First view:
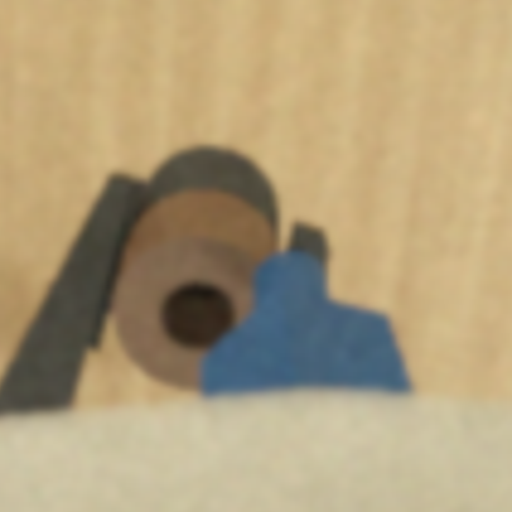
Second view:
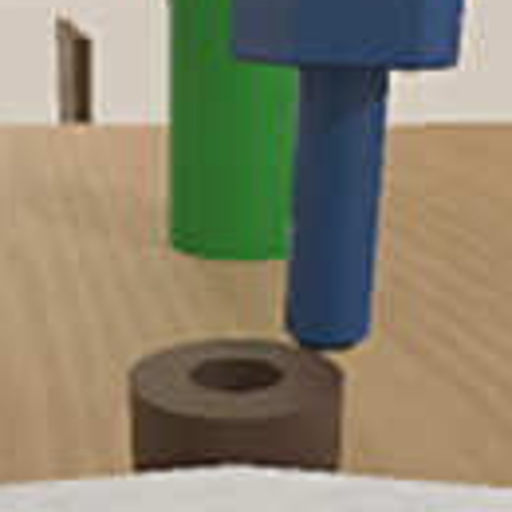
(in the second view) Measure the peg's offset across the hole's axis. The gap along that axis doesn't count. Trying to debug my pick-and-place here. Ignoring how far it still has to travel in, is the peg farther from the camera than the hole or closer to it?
Farther
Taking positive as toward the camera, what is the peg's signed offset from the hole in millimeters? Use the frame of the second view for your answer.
-8 mm
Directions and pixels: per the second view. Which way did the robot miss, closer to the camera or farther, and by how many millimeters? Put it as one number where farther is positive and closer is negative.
+8 mm
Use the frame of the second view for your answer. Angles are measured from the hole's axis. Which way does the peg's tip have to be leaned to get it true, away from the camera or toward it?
Away
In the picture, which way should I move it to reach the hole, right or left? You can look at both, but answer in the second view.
left
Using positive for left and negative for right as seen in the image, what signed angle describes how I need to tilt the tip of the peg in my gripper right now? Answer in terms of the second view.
-2°
